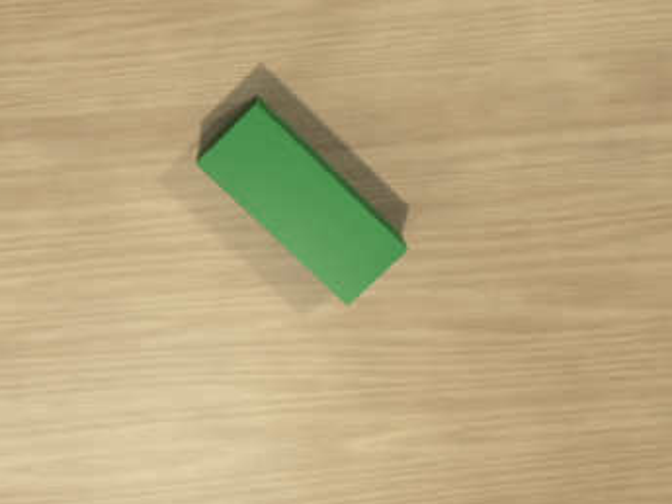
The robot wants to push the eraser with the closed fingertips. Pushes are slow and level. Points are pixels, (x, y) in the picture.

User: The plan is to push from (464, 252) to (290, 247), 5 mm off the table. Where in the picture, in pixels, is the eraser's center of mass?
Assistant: (301, 200)

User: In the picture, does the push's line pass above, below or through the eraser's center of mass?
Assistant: Below it

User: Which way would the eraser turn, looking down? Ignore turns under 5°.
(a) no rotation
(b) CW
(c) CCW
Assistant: b
